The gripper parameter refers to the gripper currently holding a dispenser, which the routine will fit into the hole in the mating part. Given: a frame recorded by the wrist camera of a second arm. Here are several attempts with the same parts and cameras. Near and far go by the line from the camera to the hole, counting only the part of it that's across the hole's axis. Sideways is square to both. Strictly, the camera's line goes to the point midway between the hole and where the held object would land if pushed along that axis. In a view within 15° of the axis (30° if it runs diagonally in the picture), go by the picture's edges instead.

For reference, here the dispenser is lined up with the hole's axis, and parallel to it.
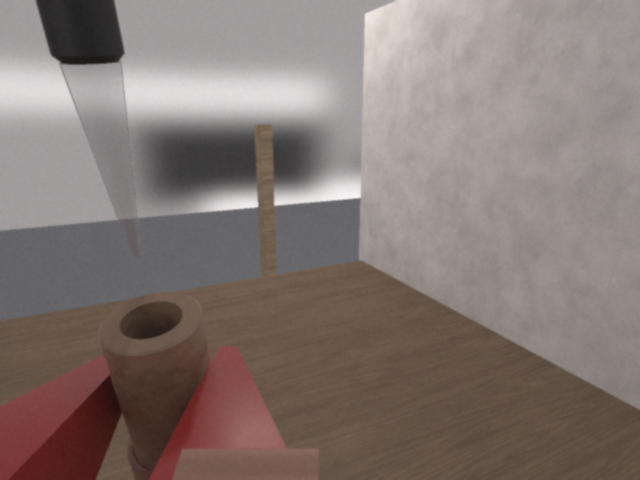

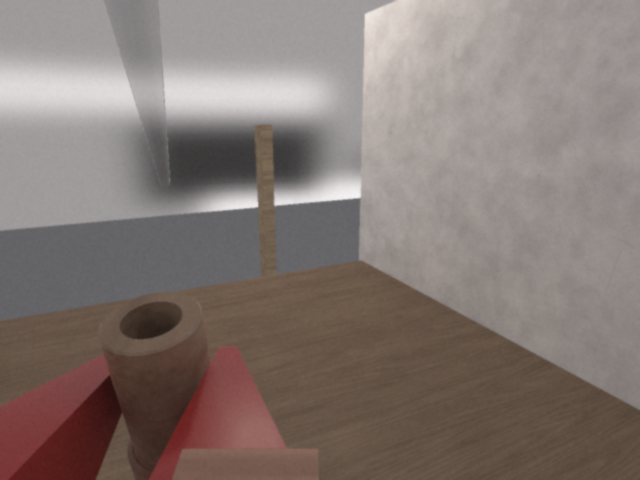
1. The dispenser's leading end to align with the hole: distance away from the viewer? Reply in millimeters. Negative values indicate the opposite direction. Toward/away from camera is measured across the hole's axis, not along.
-2.5

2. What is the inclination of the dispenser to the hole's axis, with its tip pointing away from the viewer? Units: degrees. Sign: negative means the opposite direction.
0.0

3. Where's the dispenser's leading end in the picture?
(165, 184)

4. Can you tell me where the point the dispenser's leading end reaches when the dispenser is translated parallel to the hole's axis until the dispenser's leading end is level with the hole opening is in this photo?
(186, 302)

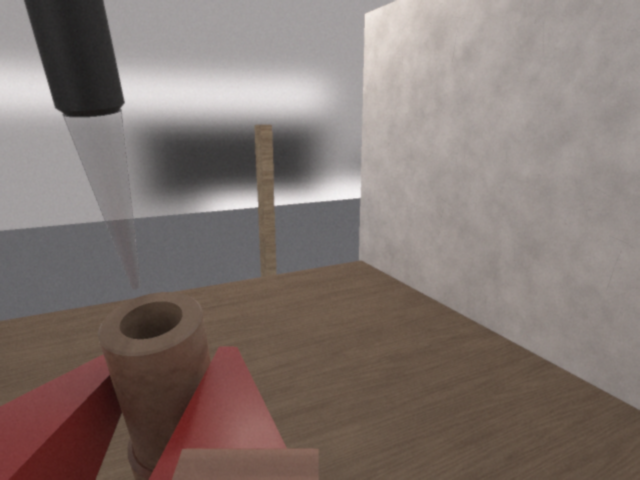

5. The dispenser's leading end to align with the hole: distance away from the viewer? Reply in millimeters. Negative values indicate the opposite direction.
-0.7

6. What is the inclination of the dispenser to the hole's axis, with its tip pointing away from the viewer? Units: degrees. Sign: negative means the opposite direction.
0.1

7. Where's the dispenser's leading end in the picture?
(136, 286)

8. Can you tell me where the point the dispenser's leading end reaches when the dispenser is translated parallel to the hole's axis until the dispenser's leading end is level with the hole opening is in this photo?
(144, 319)

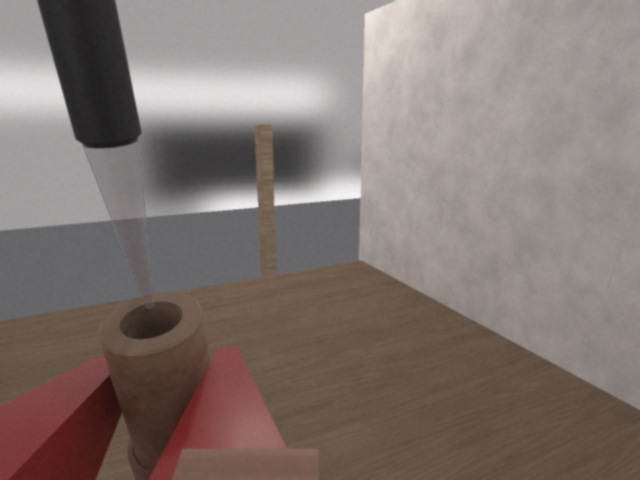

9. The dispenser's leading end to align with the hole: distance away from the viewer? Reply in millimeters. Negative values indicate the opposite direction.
-0.1

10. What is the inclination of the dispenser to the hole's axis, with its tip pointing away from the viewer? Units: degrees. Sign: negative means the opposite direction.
0.0

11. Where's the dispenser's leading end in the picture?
(149, 306)

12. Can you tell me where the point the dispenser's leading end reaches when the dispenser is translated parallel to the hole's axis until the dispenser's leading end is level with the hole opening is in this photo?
(152, 318)

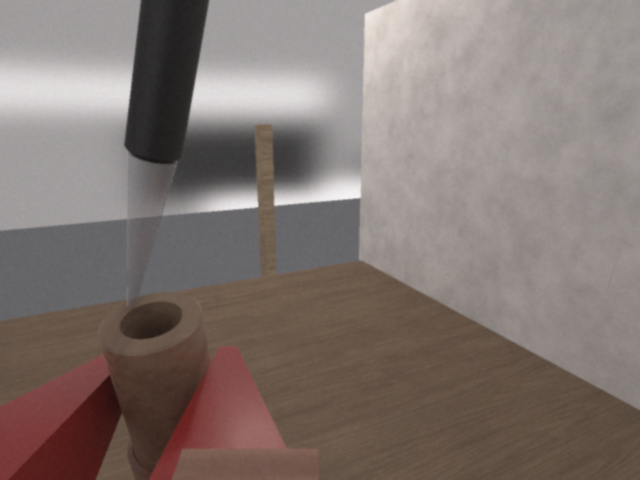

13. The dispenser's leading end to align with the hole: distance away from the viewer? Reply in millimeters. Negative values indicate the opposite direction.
-5.6

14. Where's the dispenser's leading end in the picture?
(131, 305)

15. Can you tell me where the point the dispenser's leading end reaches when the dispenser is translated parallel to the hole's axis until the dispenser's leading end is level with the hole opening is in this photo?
(131, 307)

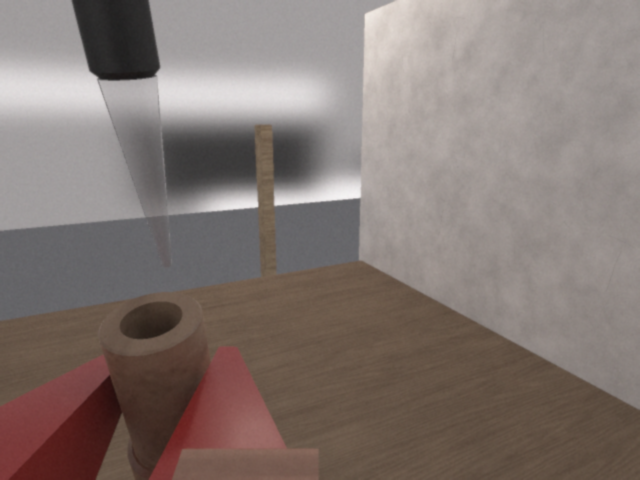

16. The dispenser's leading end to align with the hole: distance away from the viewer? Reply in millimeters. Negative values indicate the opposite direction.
2.5

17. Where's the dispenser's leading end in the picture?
(167, 265)

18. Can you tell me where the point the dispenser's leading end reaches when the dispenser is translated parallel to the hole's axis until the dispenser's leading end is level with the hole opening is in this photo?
(178, 320)

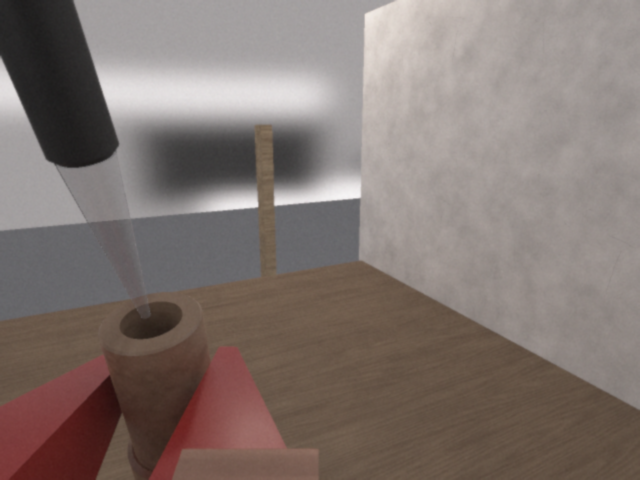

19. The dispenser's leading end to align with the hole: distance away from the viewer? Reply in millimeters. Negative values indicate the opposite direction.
2.6

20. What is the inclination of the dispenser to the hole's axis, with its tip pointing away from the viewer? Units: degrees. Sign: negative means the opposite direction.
6.4

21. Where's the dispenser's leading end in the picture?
(145, 315)

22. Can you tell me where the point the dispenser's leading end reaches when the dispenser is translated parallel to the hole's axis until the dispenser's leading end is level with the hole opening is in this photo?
(149, 328)

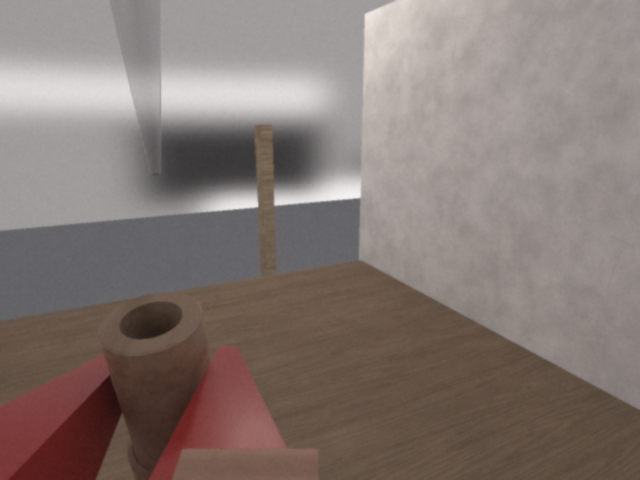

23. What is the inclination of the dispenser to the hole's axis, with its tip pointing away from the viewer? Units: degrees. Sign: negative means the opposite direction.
-3.7

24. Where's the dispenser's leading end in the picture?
(155, 174)

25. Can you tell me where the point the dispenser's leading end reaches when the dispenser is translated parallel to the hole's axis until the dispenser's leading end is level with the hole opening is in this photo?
(182, 315)
